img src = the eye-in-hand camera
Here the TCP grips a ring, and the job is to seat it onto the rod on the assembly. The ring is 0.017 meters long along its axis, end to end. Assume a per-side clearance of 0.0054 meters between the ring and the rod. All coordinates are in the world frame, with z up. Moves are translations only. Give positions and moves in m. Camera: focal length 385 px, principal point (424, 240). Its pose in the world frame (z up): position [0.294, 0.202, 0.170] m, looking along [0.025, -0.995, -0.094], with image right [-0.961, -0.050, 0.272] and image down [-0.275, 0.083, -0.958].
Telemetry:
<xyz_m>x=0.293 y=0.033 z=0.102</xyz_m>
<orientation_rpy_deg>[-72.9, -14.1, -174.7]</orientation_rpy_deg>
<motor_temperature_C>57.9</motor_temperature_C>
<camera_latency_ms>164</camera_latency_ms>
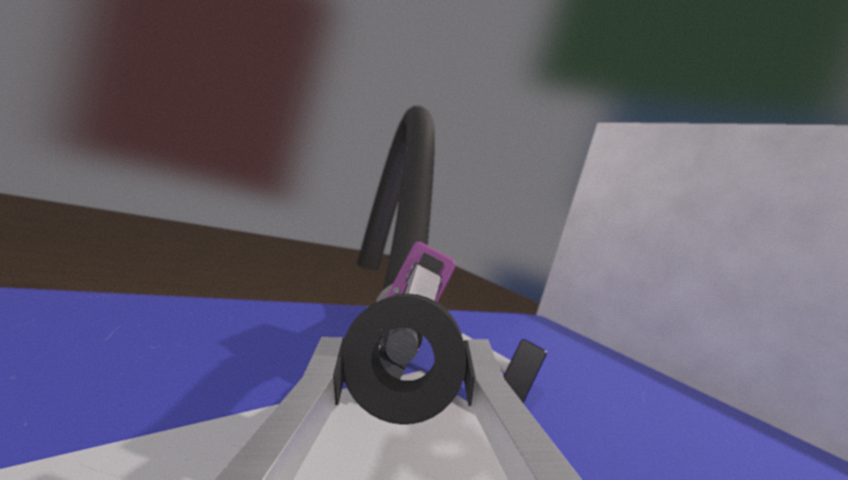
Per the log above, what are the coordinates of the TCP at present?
x=0.293 y=0.033 z=0.102

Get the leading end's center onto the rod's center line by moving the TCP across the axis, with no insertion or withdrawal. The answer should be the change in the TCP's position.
x=0.002 y=0.000 z=-0.001

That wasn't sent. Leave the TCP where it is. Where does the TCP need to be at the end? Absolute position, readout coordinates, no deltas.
x=0.293 y=0.033 z=0.102
